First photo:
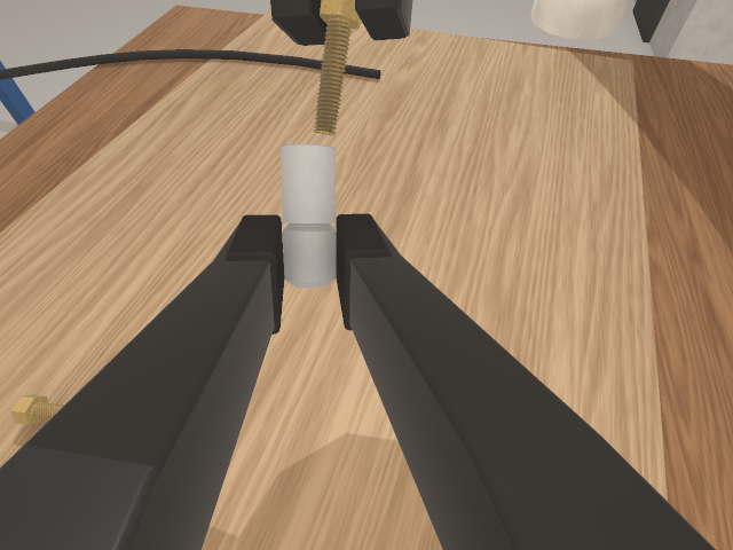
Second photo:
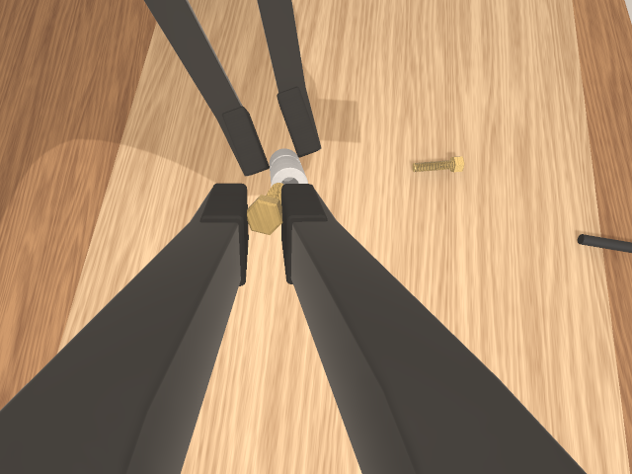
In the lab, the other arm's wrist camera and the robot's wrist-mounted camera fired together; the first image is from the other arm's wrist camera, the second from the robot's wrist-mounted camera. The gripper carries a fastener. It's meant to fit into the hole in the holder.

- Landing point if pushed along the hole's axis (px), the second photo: [278, 187]
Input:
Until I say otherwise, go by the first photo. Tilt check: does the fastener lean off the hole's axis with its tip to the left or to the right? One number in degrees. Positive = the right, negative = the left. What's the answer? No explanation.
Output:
-9
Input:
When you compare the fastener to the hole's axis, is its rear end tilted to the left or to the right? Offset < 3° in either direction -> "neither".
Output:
Right
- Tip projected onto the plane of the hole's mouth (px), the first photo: [324, 147]
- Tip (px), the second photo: [279, 190]
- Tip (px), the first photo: [324, 133]
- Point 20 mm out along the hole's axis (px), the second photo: [294, 205]
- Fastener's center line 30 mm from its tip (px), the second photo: [264, 217]
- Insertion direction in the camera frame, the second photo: [-0.15, -0.42, 0.90]
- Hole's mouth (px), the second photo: [290, 186]
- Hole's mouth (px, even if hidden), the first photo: [308, 147]
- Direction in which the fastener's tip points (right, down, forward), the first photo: [-0.17, 0.95, 0.25]
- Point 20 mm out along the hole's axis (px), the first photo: [306, 61]
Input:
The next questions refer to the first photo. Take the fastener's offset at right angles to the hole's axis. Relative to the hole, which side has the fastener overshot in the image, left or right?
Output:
Right
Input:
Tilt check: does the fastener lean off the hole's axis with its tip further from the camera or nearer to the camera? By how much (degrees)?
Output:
Further, 7°
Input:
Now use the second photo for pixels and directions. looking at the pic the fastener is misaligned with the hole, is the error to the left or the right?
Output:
to the left
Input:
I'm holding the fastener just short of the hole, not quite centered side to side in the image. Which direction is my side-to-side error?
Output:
Leftward.
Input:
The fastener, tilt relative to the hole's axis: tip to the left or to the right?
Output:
Right
